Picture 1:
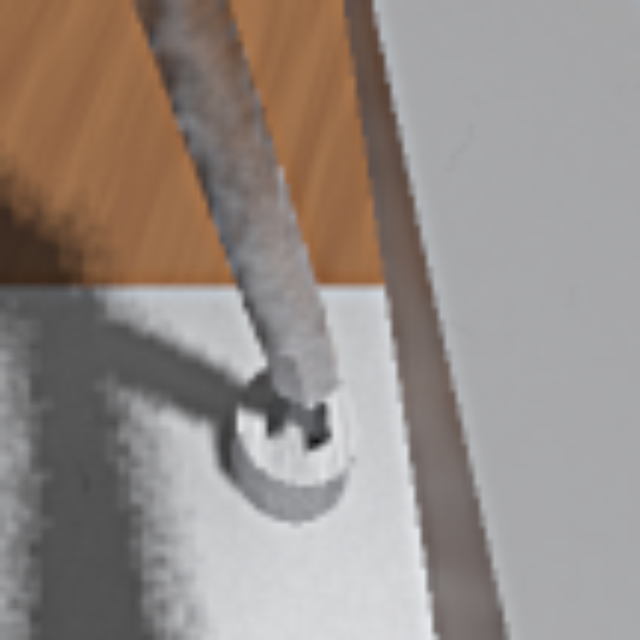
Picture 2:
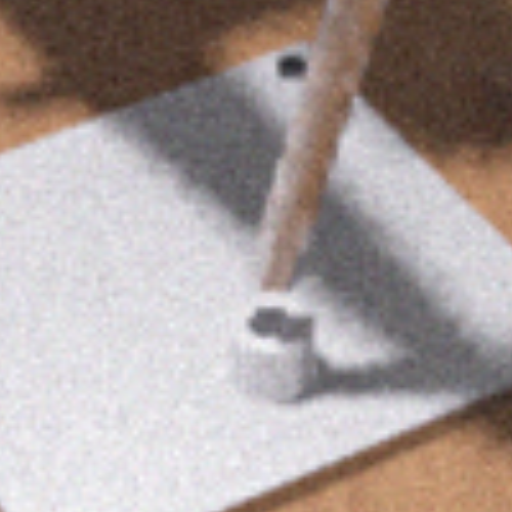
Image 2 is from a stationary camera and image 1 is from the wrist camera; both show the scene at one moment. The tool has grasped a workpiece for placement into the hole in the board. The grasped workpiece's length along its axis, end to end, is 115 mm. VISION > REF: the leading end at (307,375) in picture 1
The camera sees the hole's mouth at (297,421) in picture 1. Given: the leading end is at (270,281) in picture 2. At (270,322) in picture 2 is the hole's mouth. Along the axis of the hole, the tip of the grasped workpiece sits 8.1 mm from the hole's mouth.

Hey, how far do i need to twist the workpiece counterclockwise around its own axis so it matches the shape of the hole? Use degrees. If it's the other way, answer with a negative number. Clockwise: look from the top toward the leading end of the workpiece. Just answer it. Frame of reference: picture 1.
0
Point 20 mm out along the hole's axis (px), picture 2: (268,208)
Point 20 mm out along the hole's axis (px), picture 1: (319,321)
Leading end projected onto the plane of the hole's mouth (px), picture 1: (299,414)
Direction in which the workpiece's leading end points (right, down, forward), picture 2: [-0.18, 0.76, 0.62]
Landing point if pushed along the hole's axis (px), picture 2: (271,326)

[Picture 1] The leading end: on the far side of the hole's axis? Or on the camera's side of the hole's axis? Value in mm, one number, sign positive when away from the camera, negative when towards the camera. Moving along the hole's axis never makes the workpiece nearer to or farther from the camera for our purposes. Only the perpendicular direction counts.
1

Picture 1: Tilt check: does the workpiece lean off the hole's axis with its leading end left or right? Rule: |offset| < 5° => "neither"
Right
